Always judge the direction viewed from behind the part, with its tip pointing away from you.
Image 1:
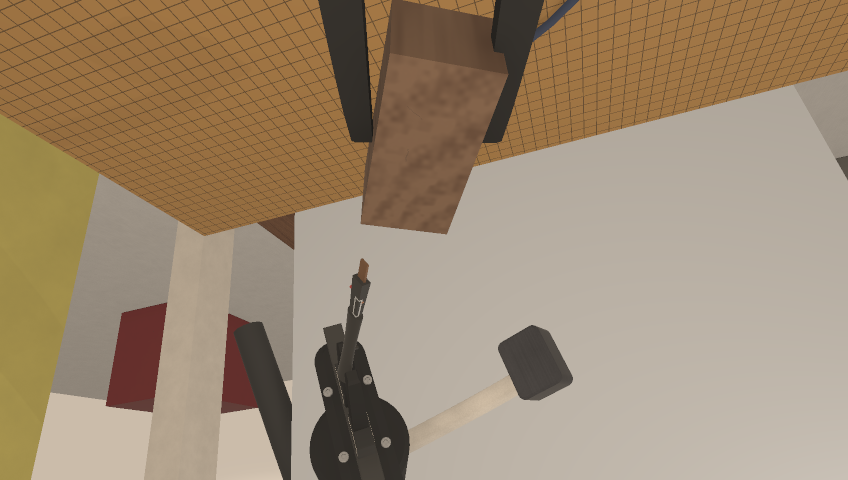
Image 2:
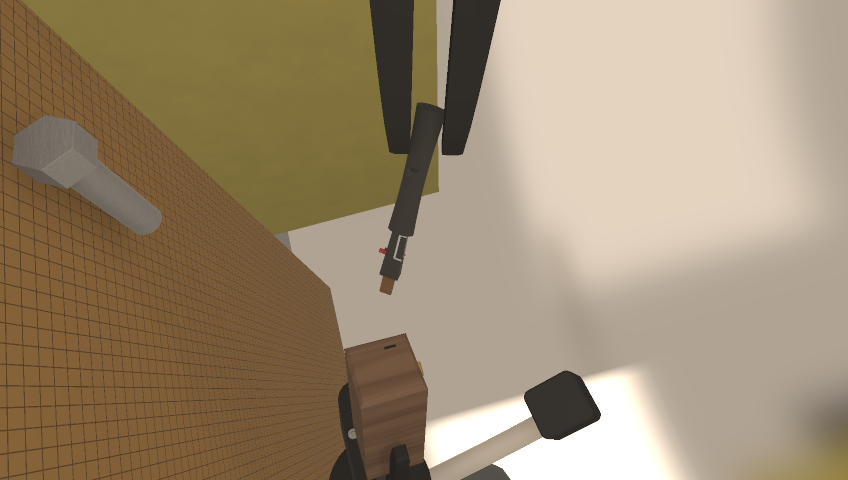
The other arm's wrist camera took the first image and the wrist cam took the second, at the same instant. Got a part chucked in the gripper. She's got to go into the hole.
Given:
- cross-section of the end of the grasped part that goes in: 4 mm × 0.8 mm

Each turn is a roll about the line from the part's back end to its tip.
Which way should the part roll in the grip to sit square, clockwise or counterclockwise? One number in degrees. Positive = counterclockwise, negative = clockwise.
15.8
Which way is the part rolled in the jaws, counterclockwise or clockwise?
clockwise
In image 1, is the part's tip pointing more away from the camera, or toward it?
toward
